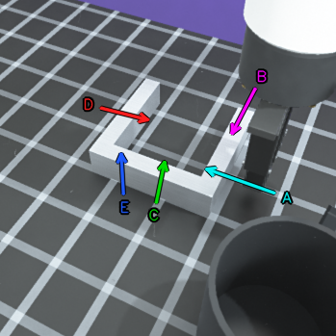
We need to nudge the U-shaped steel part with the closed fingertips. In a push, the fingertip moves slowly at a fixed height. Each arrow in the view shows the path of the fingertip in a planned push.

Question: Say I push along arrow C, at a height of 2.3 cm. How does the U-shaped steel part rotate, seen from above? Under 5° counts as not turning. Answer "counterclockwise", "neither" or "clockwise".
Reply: neither
